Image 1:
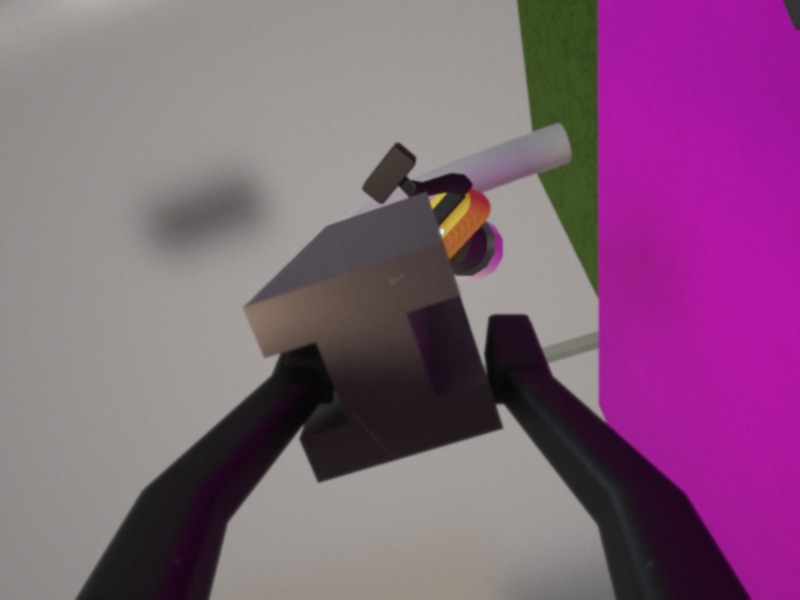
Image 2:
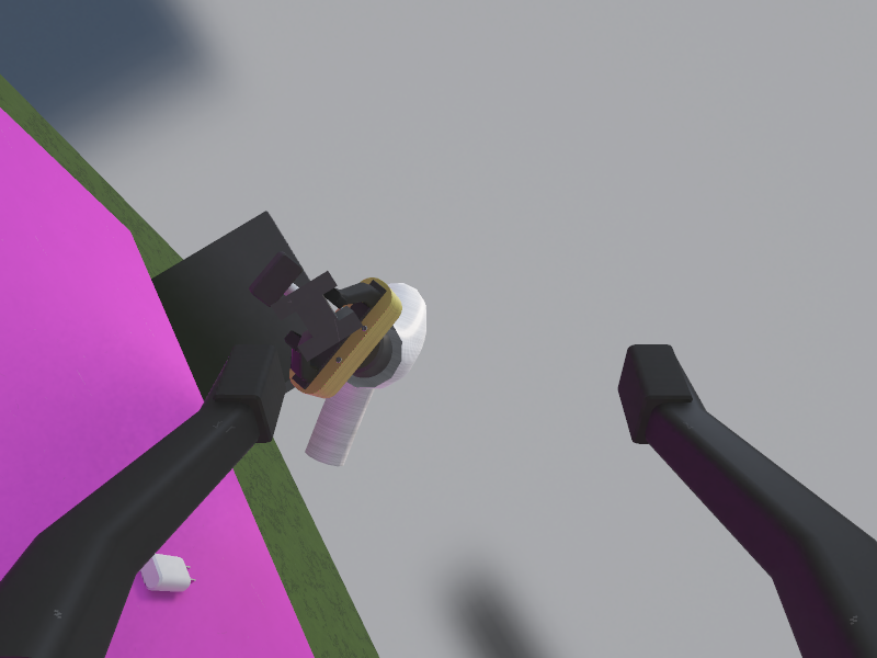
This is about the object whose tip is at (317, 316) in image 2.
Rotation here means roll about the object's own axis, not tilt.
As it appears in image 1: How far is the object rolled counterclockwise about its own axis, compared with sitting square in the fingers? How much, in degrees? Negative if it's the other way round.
18
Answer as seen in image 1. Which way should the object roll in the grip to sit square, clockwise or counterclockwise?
clockwise
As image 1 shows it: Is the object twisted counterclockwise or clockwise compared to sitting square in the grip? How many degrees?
counterclockwise, 18 degrees
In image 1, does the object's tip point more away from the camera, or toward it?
away
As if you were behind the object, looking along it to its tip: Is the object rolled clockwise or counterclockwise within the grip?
counterclockwise
